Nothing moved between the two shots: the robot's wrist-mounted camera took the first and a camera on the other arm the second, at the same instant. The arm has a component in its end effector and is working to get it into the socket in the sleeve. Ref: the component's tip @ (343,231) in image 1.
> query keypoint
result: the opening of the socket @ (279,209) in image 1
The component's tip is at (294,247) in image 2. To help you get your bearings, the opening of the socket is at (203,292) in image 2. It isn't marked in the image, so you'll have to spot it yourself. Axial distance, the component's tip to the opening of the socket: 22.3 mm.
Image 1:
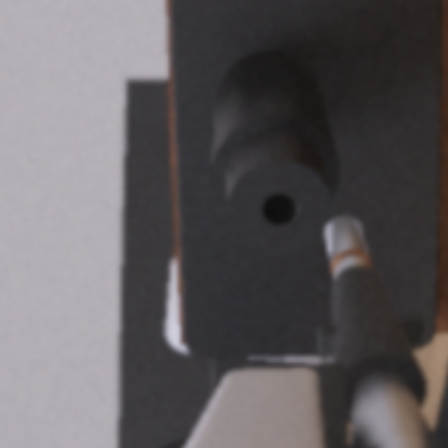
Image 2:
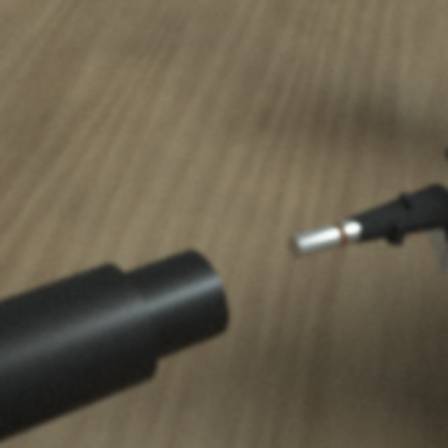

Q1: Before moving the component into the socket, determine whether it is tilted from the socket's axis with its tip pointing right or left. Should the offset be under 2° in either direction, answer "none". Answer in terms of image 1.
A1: none

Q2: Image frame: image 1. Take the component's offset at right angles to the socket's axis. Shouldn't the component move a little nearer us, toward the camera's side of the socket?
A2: No

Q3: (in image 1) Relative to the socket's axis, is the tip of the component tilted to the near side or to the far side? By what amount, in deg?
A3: 4° to the near side
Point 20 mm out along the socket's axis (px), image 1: (286,277)
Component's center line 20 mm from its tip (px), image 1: (366,330)
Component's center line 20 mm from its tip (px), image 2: (393,219)
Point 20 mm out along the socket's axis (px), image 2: (314,250)
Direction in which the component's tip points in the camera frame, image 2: [-0.92, 0.21, -0.32]
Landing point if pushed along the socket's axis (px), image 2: (176,291)
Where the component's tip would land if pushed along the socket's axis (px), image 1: (327,160)

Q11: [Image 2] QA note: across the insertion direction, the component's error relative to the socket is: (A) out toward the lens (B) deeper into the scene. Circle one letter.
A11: B

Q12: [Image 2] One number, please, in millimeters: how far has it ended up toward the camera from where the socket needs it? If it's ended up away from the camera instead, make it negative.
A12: -8.5 mm

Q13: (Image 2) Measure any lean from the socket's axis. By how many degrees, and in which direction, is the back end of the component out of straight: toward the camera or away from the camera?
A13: 2°, toward the camera
